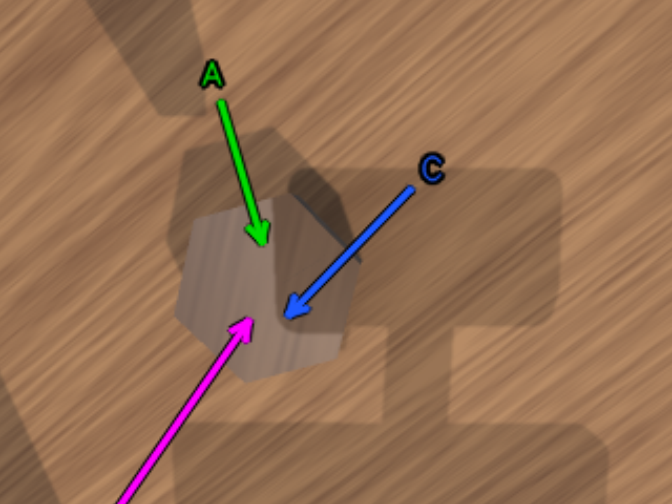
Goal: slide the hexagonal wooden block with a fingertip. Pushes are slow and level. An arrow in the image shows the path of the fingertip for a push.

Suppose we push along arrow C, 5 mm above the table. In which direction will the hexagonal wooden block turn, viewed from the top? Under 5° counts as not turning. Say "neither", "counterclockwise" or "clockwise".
clockwise
